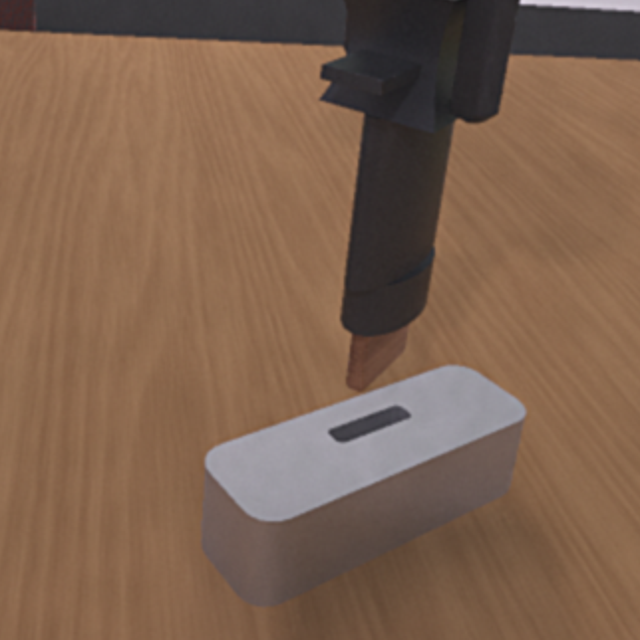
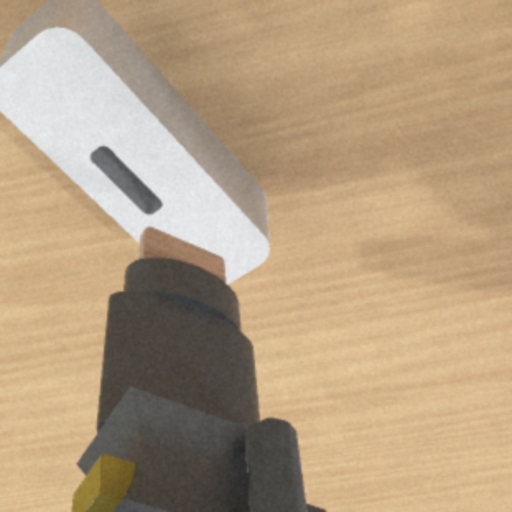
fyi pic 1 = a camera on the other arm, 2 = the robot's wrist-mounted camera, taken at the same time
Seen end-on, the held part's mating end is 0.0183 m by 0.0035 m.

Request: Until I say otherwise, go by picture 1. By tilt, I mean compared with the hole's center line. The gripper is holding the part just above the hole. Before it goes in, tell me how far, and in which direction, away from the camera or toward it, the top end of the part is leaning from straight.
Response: 2.6 degrees, toward the camera

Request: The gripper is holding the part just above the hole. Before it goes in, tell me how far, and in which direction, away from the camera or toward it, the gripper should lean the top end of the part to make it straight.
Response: 2.6 degrees, away from the camera

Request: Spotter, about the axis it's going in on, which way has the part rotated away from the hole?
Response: Counterclockwise

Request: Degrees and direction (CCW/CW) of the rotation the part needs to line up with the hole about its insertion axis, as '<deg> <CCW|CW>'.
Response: 22.4 CW

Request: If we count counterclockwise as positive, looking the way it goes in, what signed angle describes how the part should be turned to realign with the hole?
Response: -22.4°

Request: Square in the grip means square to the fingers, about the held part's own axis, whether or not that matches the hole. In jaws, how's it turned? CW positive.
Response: -26.2°

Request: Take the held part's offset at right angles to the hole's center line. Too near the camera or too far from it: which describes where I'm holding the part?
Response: Too near the camera.
